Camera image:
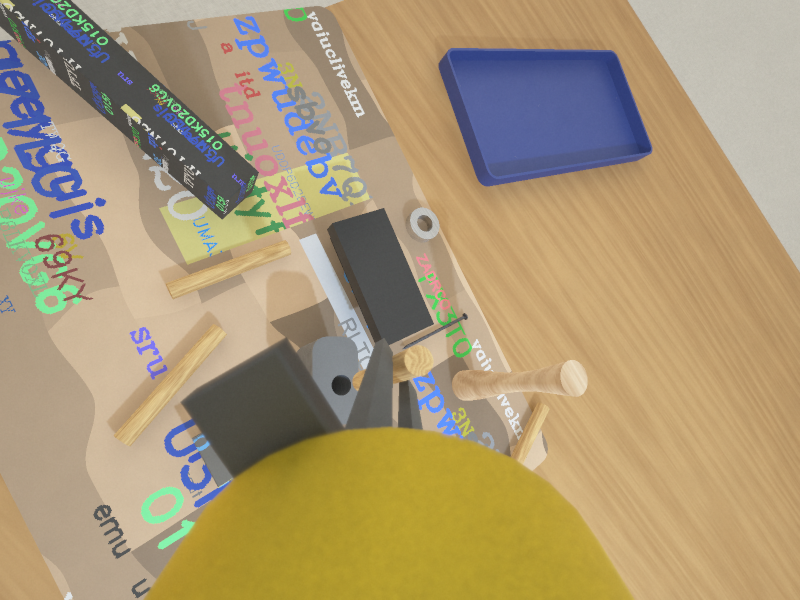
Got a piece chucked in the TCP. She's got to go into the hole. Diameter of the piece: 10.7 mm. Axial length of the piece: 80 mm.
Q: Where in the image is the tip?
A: (362, 381)
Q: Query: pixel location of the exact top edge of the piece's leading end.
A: (361, 371)
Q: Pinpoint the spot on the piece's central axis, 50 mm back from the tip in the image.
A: (392, 370)
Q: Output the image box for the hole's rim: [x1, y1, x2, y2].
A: [331, 374, 351, 395]
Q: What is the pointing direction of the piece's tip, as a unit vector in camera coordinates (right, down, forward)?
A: [-0.30, 0.25, 0.92]
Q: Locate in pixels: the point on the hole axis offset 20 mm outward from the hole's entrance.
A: (353, 383)
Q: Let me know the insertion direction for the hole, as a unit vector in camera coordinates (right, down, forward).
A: [-0.41, 0.20, 0.89]
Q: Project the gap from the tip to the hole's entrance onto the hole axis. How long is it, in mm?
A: 41.7 mm
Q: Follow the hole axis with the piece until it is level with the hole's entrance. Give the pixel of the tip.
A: (337, 384)
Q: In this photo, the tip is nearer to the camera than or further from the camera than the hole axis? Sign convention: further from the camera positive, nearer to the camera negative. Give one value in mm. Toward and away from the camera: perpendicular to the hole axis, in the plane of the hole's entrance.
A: -2.7
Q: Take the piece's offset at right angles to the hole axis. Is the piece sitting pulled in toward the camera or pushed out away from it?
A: Pulled in toward the camera, 2.7 mm.
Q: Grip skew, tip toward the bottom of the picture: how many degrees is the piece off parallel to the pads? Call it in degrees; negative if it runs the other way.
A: 12
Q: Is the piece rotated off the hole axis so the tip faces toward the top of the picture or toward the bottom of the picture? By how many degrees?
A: down, 3°
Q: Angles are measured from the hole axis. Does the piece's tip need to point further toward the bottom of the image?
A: No
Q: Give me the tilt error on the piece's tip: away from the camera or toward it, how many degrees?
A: Away from the camera, 7°
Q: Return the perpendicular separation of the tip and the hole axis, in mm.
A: 2.7 mm
